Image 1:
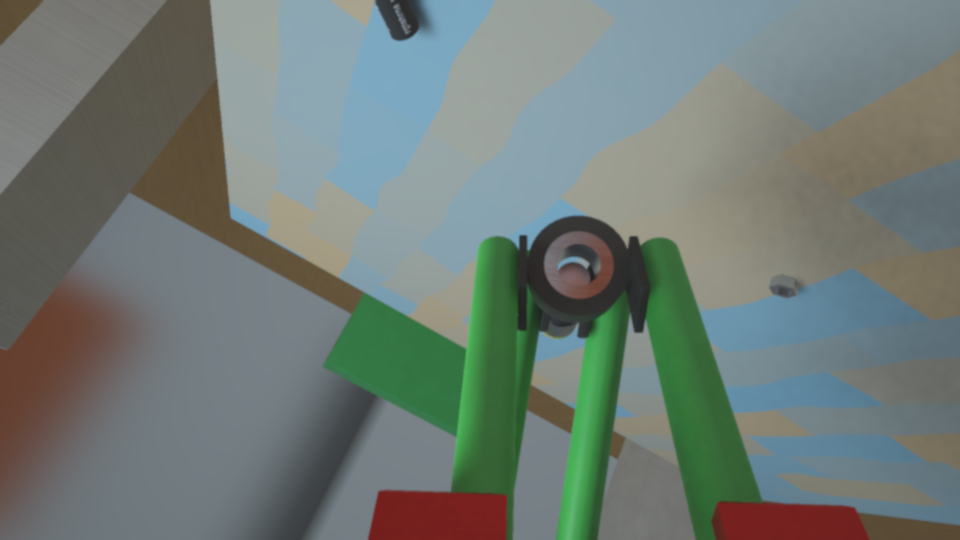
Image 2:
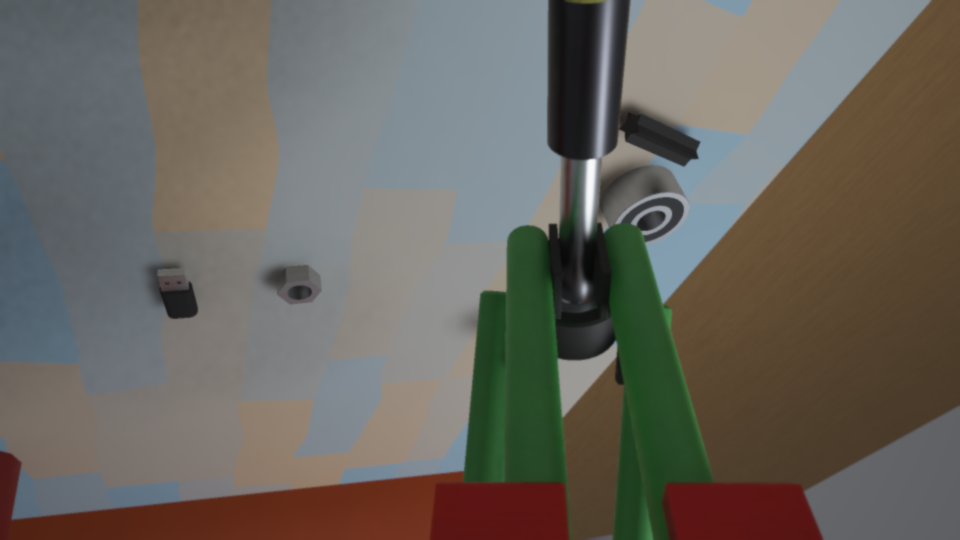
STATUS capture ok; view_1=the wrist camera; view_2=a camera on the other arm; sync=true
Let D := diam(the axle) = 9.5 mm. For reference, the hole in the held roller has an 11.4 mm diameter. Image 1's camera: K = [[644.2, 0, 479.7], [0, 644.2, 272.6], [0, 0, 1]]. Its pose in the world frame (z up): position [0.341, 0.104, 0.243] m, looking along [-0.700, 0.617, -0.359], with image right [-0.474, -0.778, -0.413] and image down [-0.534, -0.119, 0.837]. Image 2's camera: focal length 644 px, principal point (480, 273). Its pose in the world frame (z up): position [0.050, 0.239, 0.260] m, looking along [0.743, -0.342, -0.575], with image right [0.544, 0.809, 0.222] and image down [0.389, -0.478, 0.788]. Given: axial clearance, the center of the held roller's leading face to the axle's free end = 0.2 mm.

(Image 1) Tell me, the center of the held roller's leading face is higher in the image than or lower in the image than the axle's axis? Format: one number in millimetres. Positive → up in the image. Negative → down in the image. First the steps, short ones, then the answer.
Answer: Leading end at (574, 276), axle at (573, 278)
Gap along the axis ≈ 0.2 mm
Pushed straight on, it lands at (574, 276)
Its miss has a component of 1.8 px up in the image
Scale that way ≈ 3.43 px/mm
Offset = 1.8 / 3.43 = 0.5 mm
Answer: +0.5
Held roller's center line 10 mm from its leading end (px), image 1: (577, 268)
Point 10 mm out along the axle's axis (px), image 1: (575, 270)
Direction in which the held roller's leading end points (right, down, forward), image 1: [0.06, 0.22, 0.97]
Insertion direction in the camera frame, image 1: [0.06, 0.21, 0.98]
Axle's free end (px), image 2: (574, 290)
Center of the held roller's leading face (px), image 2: (573, 289)
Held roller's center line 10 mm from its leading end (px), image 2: (572, 313)
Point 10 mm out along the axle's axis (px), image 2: (573, 314)
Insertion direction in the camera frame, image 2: [-0.07, -0.73, -0.68]
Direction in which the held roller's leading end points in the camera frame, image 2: [-0.07, -0.73, -0.68]
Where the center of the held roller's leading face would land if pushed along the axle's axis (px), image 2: (573, 288)

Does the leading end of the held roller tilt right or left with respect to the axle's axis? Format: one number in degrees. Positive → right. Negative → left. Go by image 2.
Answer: 0
